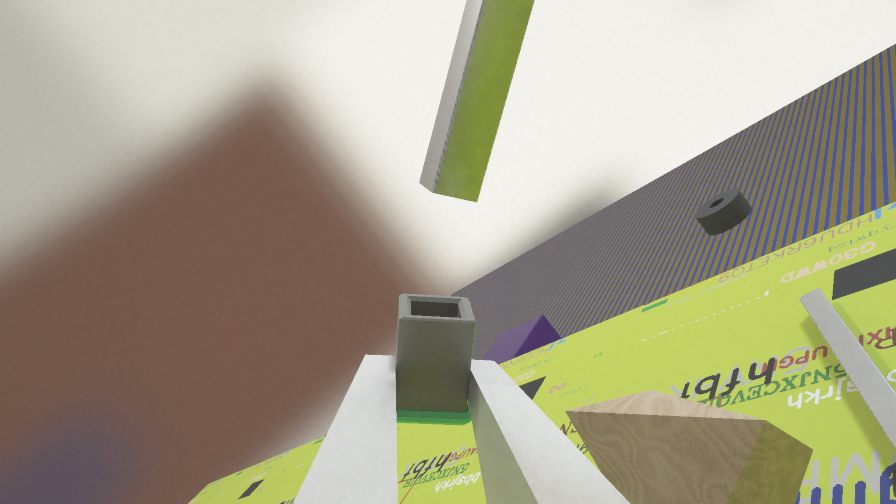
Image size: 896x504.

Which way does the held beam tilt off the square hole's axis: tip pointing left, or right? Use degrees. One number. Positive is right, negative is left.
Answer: -10
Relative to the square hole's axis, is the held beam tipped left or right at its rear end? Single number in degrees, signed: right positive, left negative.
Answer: +10
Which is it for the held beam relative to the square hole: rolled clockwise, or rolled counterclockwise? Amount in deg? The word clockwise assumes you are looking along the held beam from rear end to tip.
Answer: counterclockwise, 15°
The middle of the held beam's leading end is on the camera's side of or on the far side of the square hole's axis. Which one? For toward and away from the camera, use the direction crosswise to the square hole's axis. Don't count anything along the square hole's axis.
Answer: camera's side
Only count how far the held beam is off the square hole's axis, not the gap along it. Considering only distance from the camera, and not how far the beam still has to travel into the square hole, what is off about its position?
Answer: It is too close to the camera
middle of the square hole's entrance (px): (435, 306)
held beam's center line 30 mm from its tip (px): (488, 42)
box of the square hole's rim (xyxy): [410, 297, 462, 316]
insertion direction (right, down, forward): [-0.08, 0.96, 0.25]
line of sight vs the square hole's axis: 71°
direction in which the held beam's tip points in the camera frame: [-0.26, 0.94, 0.23]
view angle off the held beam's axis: 82°
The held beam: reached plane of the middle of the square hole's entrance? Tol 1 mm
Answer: no
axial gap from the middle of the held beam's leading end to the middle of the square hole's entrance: 26.3 mm
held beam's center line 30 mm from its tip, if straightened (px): (460, 37)
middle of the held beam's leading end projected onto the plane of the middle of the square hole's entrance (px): (437, 314)
